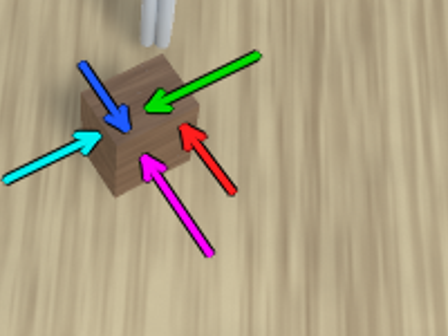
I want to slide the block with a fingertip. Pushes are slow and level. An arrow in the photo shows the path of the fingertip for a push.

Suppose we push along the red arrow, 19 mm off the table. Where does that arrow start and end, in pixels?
From (232, 191) to (184, 128)

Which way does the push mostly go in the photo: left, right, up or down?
up

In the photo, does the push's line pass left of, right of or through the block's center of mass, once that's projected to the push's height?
Right of it

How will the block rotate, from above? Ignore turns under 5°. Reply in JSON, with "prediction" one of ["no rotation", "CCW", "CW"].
{"prediction": "CCW"}
